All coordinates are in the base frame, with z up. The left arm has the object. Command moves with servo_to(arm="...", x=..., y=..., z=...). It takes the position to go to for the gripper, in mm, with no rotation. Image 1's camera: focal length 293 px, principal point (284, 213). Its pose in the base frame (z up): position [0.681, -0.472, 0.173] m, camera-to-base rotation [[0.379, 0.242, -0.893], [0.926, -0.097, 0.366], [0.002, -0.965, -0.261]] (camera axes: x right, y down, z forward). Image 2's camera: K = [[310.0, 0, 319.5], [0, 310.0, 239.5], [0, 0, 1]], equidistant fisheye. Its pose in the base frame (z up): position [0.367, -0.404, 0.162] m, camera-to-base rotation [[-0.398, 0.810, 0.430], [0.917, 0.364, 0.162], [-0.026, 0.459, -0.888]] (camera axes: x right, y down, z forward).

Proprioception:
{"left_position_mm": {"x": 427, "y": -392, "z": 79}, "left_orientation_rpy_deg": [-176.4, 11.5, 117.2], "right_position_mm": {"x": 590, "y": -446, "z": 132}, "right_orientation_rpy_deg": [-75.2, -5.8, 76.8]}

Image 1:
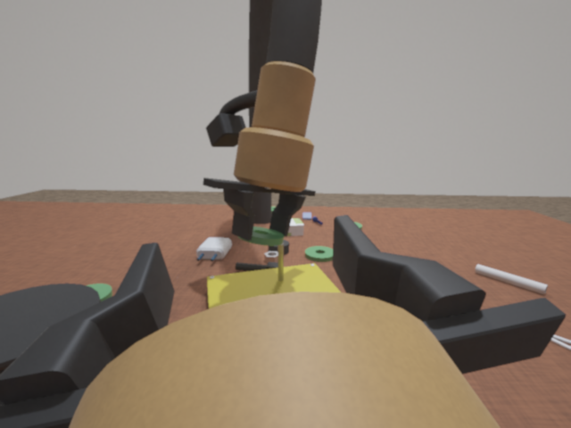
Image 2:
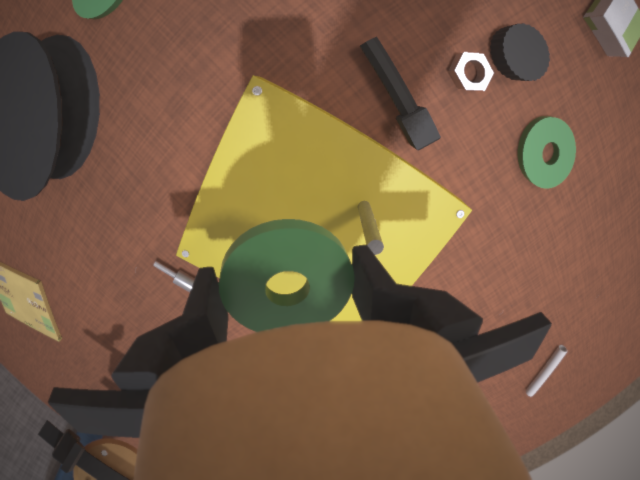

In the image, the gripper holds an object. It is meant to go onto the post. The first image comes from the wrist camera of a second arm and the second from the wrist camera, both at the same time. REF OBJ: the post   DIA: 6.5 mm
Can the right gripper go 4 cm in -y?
servo_to(arm="right", x=590, y=-486, z=132)
